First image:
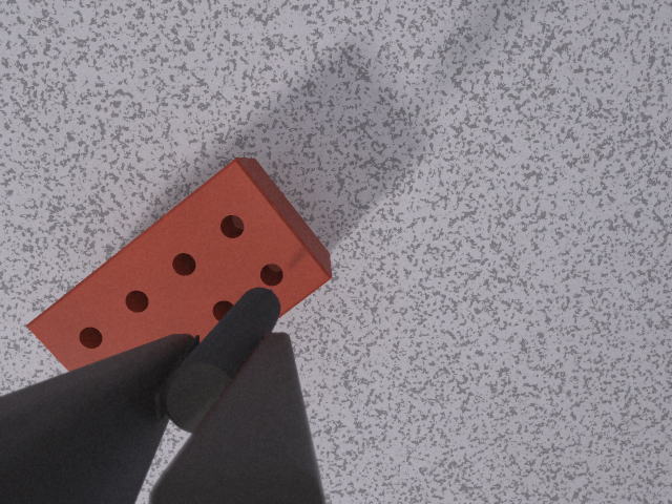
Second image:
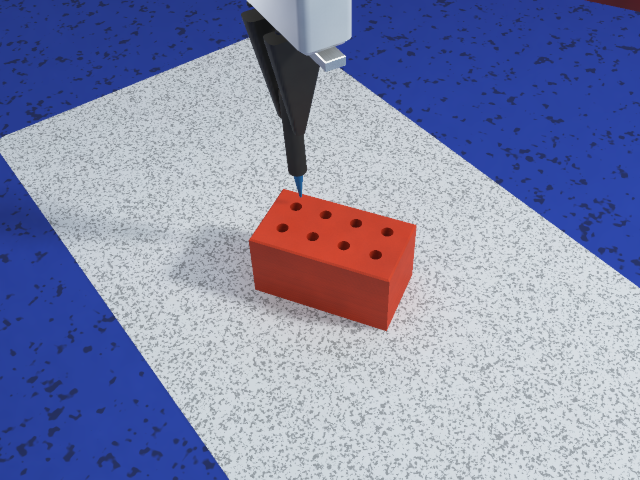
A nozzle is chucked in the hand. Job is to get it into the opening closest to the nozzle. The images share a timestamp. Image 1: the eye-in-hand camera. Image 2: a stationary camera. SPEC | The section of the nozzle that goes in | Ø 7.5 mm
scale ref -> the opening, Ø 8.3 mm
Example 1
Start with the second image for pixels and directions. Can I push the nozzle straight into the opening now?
No. Tilt the nozzle's tail end 2 deg right and 3 deg to the far side, pivoting on its leading end. Shift the nozzle 3.6 mm left and 2.0 mm to the near side. Then guide it straight in.
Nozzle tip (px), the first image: (270, 291)
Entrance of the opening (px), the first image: (271, 275)
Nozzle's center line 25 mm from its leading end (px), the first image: (259, 307)
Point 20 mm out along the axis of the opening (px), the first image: (265, 288)
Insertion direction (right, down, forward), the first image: [-0.03, -0.18, 0.98]
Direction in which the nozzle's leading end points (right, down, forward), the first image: [0.00, -0.12, 0.99]
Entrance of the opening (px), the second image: (296, 206)
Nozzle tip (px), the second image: (300, 196)
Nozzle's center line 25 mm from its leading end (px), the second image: (297, 170)
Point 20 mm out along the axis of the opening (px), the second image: (294, 184)
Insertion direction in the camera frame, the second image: [0.03, 0.69, 0.72]
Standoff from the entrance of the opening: 7.1 mm
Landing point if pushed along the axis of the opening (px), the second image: (301, 204)
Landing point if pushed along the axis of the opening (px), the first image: (272, 286)

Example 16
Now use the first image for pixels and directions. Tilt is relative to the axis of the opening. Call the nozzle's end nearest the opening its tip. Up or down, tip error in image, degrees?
Down 3°

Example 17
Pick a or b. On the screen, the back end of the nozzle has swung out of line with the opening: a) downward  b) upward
b

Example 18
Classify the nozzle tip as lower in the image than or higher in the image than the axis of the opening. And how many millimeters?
4.1 mm lower
